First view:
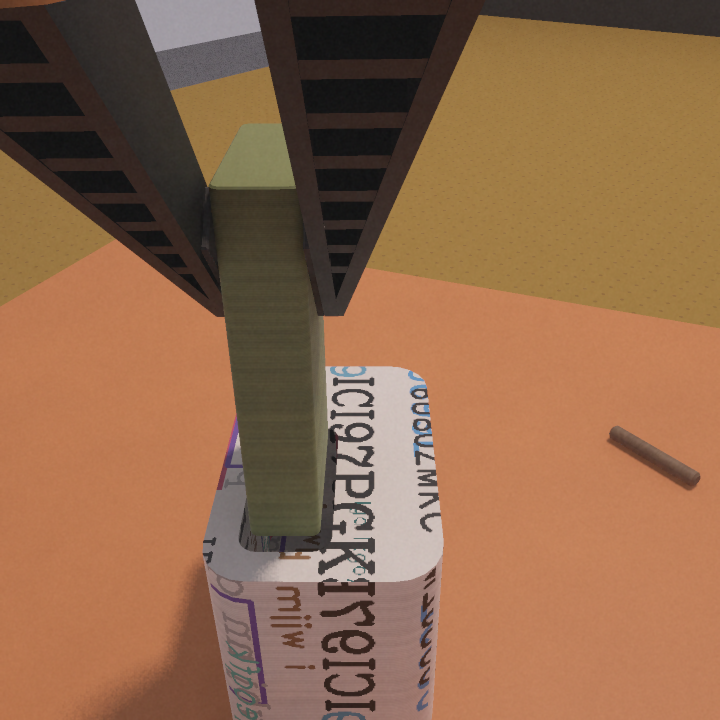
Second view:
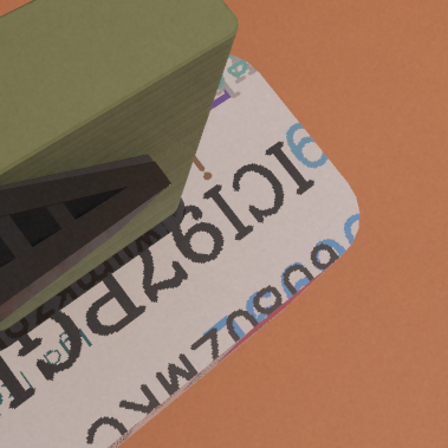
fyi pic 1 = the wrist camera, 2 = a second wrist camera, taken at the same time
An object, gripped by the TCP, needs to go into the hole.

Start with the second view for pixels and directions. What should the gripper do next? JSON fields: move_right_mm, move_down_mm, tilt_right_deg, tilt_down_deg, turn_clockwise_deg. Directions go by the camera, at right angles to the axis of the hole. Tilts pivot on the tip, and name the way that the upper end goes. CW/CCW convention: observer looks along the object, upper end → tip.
{"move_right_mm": -0.9, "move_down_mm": 1.0, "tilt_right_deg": 0, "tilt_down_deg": 0, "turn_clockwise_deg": 0}
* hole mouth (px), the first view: (292, 483)
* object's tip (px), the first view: (292, 478)
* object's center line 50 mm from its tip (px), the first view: (276, 269)
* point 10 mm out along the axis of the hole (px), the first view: (289, 447)
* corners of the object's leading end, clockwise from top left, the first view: (269, 429), (328, 429), (320, 537), (249, 537)
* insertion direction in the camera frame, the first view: [0.01, 0.84, 0.54]
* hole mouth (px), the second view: (63, 240)
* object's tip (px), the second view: (70, 235)
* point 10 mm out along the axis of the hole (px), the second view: (62, 224)
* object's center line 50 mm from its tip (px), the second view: (66, 132)
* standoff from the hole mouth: 0.2 mm
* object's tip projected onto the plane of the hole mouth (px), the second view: (70, 235)
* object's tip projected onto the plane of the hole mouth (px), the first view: (292, 479)
